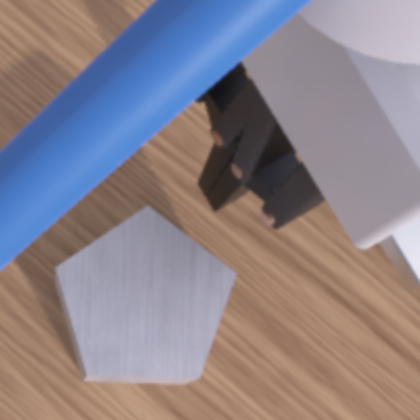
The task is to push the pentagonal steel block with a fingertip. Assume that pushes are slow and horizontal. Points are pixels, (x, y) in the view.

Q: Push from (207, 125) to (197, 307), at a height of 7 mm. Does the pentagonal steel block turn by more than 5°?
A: Yes.
